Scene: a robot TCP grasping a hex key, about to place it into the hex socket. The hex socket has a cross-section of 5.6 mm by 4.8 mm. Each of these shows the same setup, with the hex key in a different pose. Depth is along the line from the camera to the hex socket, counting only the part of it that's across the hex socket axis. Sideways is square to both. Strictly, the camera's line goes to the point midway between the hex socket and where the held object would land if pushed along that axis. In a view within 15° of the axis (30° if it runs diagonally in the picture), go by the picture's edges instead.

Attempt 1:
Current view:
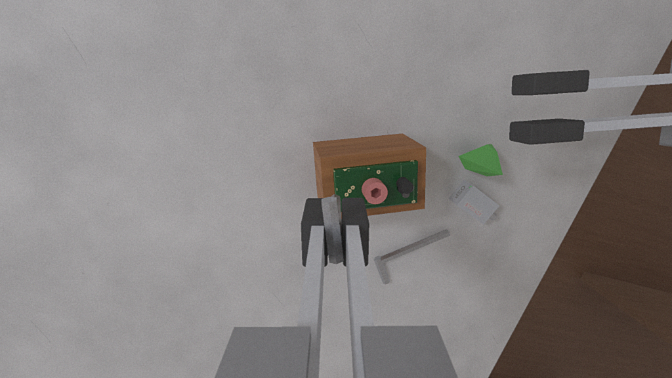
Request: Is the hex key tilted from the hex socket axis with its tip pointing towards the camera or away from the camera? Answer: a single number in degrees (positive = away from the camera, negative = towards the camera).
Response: 6

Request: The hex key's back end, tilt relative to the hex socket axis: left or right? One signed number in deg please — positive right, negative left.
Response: -7

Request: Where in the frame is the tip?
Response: [335, 199]

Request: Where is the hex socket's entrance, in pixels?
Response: [376, 193]

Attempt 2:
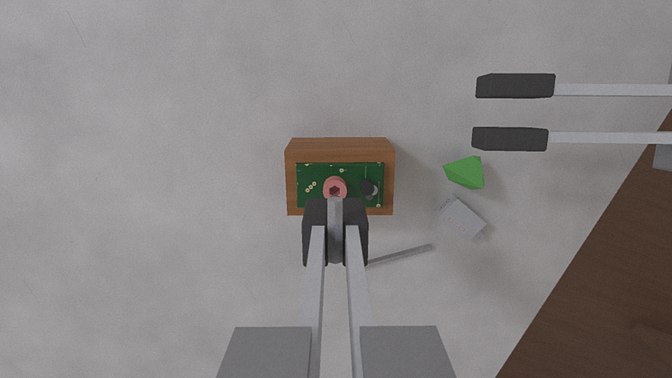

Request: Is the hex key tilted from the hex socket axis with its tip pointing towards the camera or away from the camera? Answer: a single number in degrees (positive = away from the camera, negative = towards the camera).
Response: 0

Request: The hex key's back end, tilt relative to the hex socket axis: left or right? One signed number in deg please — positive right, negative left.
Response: 0

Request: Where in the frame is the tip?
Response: [334, 199]

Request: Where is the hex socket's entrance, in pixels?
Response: [334, 191]

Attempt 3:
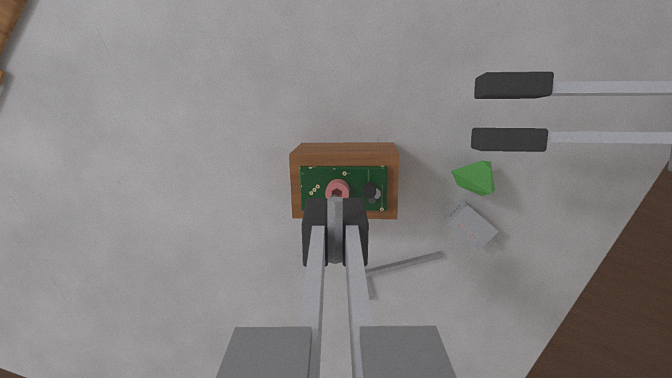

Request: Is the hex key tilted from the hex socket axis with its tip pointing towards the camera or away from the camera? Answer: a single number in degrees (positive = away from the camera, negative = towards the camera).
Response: -1

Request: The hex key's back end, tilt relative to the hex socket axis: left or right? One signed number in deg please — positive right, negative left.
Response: 5

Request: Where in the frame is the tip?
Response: [334, 199]

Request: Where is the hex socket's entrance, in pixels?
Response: [337, 194]

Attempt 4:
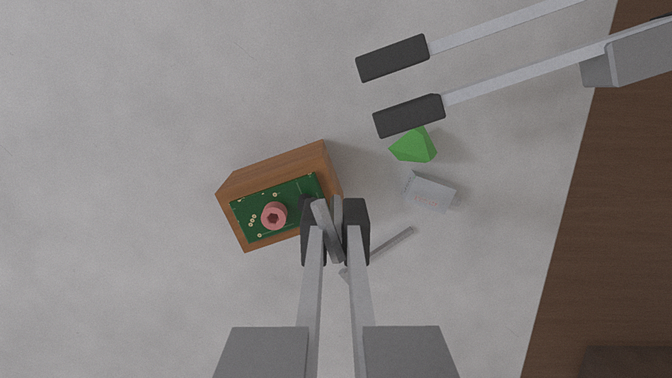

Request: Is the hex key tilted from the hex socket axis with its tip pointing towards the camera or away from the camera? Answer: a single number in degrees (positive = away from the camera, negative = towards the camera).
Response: 2

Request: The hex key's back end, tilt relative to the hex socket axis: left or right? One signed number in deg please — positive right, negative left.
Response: -1

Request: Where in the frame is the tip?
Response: [335, 199]

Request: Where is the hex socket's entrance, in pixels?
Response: [273, 218]

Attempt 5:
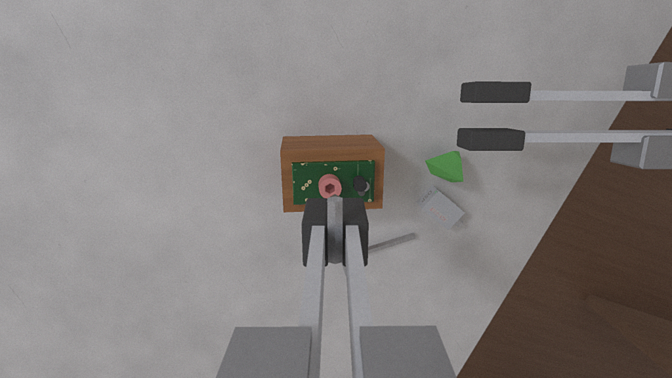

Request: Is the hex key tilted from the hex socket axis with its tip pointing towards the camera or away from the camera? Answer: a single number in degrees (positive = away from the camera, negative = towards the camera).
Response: 3

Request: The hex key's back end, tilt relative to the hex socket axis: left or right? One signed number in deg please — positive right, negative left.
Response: -5

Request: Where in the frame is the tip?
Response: [334, 199]

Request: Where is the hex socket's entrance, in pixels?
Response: [330, 189]

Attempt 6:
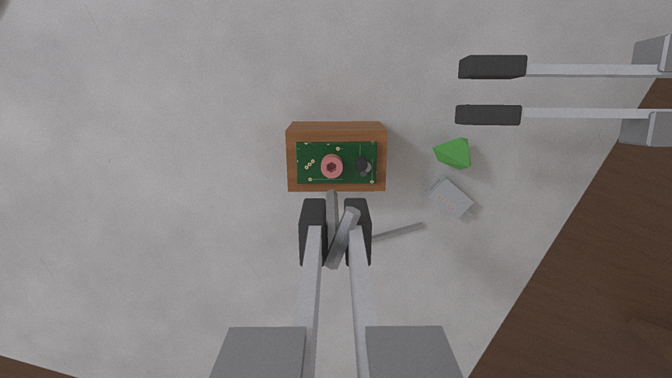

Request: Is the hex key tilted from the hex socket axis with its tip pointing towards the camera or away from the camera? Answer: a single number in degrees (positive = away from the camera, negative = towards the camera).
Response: -5

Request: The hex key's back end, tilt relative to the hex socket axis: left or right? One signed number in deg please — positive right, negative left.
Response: 1

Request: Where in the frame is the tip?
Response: [331, 194]

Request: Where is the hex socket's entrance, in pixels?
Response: [331, 167]

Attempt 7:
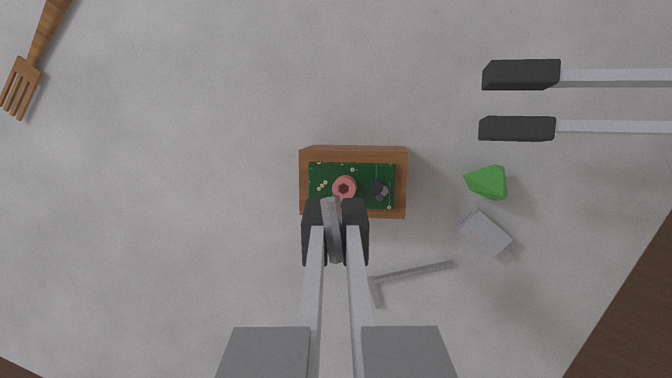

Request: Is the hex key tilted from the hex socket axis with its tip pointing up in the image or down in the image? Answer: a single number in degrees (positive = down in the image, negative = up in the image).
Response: -7

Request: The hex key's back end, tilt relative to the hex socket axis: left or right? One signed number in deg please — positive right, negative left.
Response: 8

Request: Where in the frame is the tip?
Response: [335, 199]

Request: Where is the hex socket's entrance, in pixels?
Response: [343, 189]

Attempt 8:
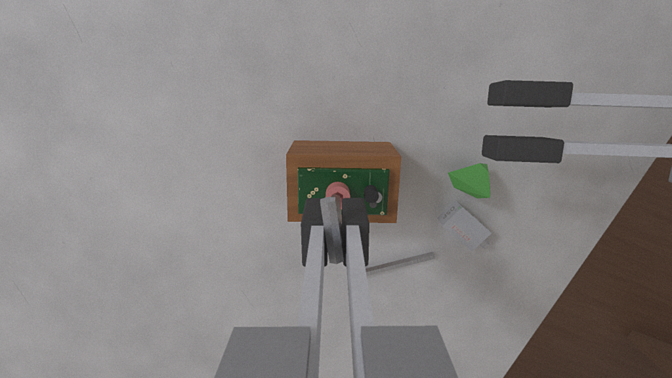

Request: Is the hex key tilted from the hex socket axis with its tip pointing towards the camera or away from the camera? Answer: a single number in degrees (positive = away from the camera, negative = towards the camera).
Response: 0

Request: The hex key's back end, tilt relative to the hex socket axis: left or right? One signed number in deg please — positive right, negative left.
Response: 0

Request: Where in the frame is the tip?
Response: [335, 199]

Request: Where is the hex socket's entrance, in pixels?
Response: [337, 198]
